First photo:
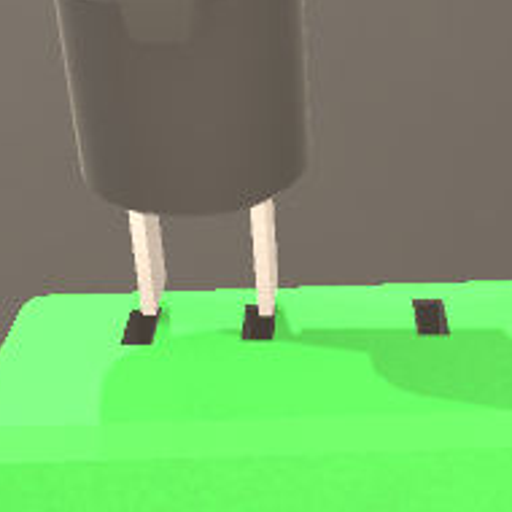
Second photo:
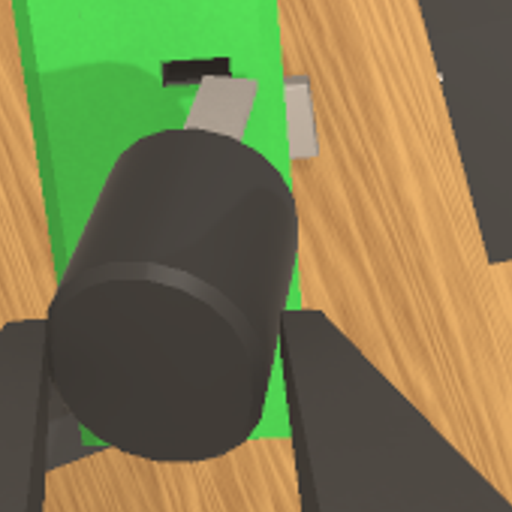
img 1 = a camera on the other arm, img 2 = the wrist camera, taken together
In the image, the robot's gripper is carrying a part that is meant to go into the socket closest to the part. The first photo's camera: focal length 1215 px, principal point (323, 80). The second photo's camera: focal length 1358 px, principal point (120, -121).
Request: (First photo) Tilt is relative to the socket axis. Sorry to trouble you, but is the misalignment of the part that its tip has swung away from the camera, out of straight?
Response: Yes
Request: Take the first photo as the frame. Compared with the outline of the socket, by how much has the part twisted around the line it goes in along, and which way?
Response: Clockwise, 3.8°.
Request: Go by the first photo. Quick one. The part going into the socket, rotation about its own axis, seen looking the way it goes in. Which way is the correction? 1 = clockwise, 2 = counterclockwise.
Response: 2
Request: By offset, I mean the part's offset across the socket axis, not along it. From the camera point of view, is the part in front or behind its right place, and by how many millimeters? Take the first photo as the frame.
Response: Behind, 3.5 mm
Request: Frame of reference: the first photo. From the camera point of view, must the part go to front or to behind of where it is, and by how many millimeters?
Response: To front, 3.5 mm
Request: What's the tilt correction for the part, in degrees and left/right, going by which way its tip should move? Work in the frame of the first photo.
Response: 1.6° left
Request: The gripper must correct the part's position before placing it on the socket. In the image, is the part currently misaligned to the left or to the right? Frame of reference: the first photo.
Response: To the right
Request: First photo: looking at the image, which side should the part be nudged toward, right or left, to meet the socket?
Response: left
